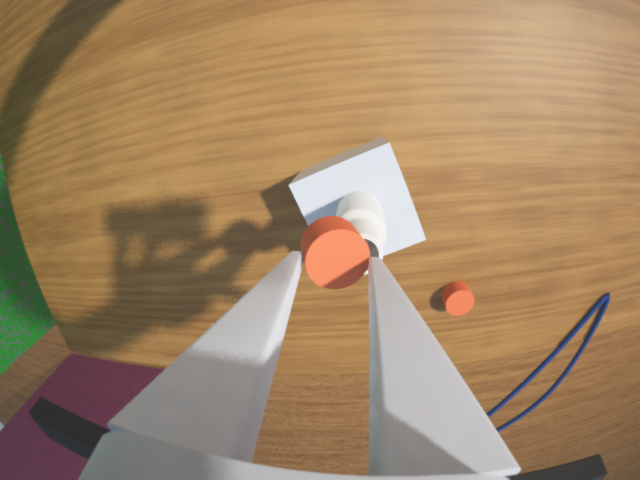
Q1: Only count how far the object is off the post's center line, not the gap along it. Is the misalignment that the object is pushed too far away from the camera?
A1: No
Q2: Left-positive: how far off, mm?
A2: 13 mm
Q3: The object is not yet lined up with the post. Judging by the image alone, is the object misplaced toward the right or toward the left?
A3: Toward the left
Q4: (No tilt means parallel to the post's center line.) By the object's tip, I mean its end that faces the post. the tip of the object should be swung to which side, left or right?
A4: right
